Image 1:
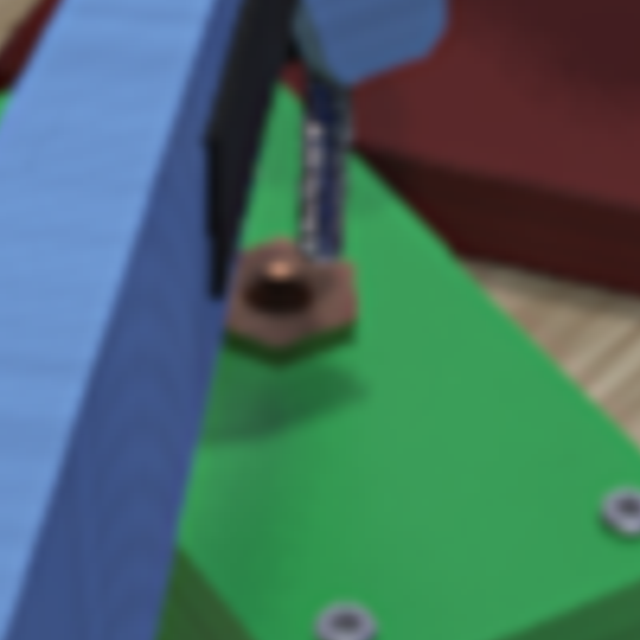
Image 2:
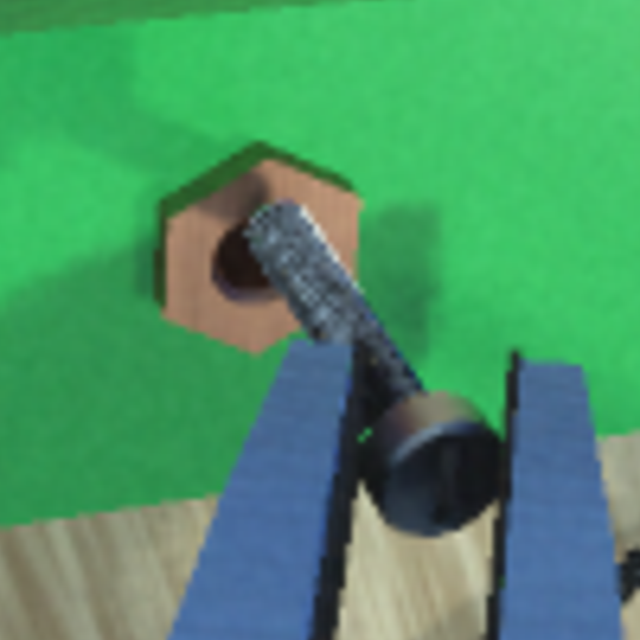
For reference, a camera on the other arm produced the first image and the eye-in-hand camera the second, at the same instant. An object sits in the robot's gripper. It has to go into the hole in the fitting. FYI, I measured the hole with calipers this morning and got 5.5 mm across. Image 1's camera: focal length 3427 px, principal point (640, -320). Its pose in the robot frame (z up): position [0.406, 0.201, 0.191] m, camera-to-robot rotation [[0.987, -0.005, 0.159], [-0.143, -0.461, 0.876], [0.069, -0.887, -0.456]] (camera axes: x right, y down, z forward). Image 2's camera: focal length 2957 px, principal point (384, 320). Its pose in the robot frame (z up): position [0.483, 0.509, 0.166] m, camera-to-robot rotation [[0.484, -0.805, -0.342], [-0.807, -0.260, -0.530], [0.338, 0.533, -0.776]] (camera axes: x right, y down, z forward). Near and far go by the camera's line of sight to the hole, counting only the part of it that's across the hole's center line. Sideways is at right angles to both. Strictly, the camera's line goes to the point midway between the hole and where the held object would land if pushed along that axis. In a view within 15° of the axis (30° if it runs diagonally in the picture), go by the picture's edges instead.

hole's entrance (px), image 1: (279, 289)
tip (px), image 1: (320, 249)
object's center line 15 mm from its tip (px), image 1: (327, 94)
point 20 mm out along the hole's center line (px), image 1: (285, 78)
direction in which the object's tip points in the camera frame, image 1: [-0.08, 0.88, 0.47]
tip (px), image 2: (277, 227)
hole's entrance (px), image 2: (262, 258)
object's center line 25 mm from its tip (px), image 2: (433, 466)
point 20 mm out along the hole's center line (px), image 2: (372, 444)
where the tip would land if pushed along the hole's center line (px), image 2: (264, 206)
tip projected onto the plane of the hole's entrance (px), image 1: (319, 275)

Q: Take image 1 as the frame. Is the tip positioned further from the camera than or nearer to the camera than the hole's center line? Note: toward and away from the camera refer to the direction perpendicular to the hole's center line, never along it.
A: further

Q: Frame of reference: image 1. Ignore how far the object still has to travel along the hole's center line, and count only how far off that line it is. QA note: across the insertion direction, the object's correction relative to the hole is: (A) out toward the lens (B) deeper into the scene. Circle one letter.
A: A
